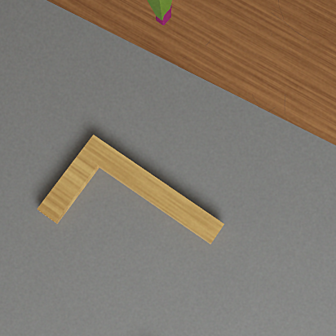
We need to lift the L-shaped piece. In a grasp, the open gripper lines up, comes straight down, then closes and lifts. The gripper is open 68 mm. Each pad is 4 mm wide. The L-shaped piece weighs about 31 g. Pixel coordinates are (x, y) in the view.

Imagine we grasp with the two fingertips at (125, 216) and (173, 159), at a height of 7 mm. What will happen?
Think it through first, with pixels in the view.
Way in: clear.
The fingers overlap it by 5 mm from their tips.
Width at the pads: 20 mm
Once gripped, the pads press on it head-on.
Weight: about 31 g
Center of mass: (125, 188), 22 mm horizontally from the middle of where it's gripped
The pads can hold that.
Answer: It's held firmly, and lifts cleanly.
